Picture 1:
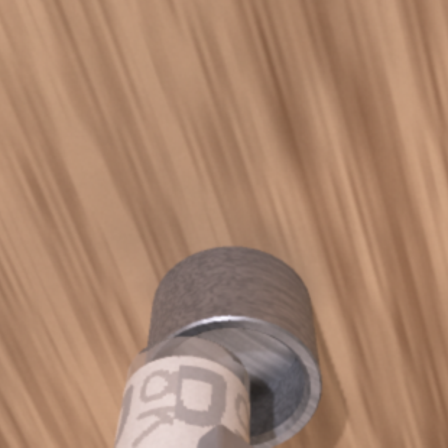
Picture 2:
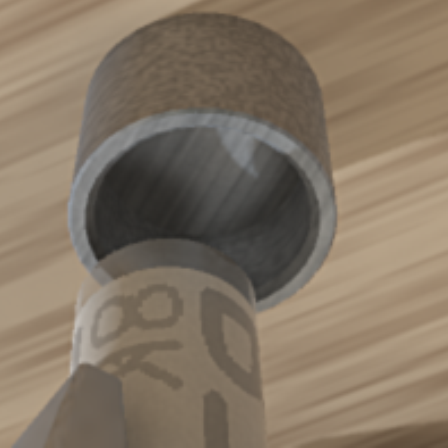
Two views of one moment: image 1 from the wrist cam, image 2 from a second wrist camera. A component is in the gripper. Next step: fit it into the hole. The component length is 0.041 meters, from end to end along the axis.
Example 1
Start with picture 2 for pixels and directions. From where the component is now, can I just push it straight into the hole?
Not yet. Tilt the component's back end 2.2° to the left, pivoting on its leading end. Shift the component 3.9 mm to the right and 8.4 mm nearer to the camera. Then guide it straight in.
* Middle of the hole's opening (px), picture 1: [232, 389]
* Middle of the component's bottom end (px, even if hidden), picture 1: [189, 374]
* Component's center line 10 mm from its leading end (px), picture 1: [184, 424]
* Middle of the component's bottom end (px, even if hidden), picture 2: [166, 293]
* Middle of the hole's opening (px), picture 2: [202, 222]
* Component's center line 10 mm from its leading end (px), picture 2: [166, 368]
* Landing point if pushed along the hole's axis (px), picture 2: [167, 278]
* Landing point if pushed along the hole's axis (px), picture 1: [189, 363]
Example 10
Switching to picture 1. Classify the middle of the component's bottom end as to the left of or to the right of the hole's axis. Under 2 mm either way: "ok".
Left
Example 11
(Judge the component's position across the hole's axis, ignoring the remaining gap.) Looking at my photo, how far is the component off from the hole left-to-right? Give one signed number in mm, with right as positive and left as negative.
-7.5 mm
